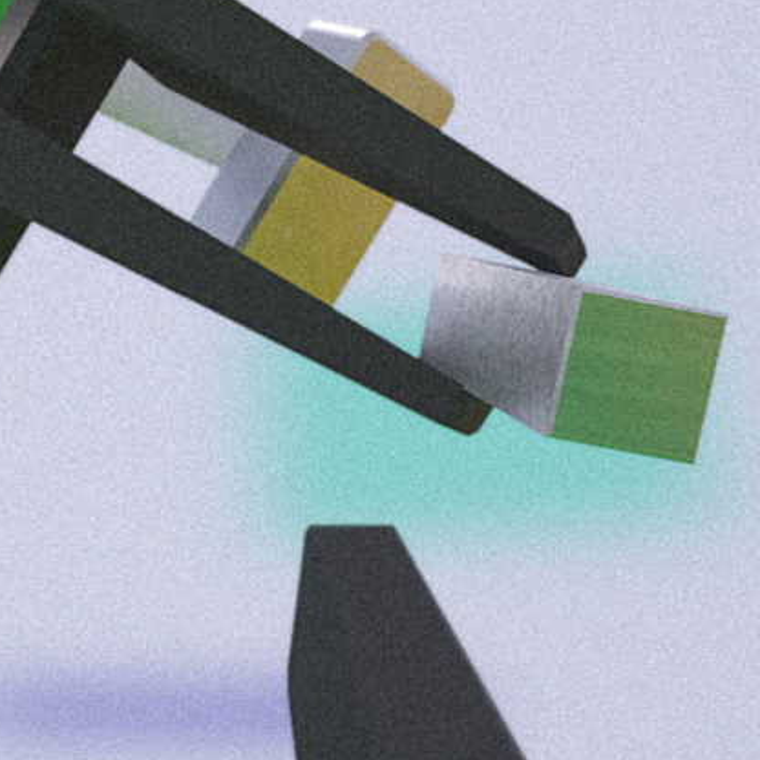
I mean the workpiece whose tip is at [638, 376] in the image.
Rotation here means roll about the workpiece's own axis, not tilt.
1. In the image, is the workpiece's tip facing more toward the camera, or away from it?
Toward
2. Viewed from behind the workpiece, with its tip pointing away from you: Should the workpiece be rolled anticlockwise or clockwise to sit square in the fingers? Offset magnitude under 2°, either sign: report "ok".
Anticlockwise
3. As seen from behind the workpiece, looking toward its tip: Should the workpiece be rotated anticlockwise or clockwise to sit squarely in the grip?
Anticlockwise
